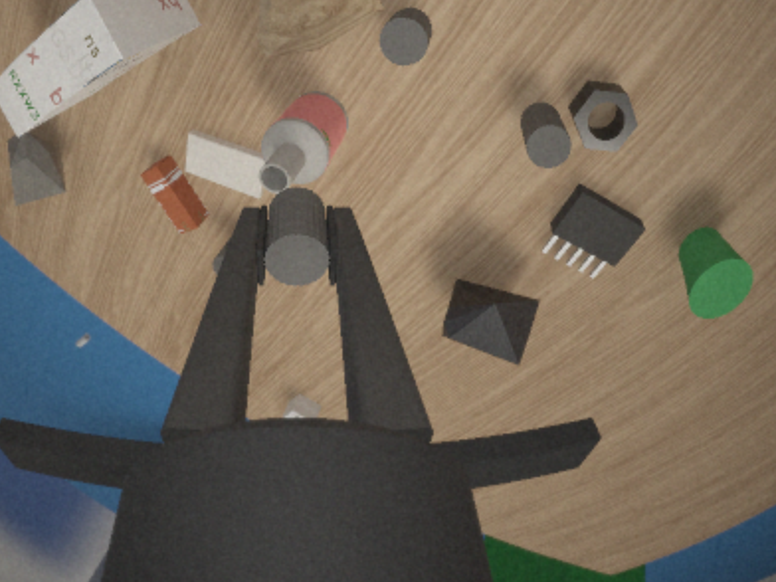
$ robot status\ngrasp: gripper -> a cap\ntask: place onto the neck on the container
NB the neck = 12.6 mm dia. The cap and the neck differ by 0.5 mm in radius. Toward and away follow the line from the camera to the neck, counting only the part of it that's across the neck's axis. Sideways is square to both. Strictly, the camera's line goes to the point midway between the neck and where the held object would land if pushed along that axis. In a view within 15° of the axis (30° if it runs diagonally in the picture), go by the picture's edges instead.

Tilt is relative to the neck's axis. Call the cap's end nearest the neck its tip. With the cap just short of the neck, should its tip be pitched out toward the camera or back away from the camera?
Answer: Out toward the camera

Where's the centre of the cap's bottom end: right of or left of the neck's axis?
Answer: Right

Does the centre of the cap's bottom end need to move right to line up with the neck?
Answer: No

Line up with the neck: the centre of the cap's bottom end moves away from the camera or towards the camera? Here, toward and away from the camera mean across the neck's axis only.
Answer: Away

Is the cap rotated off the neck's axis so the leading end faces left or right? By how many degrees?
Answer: Left, 15°

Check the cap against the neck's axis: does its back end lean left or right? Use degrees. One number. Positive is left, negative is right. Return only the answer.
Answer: -15

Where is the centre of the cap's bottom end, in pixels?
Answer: (296, 211)

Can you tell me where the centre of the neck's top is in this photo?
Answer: (274, 179)

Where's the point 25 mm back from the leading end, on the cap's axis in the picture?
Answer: (297, 257)

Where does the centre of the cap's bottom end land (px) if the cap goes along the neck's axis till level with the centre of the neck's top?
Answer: (313, 184)

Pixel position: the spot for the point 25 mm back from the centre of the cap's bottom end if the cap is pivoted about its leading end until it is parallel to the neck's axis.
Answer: (269, 256)
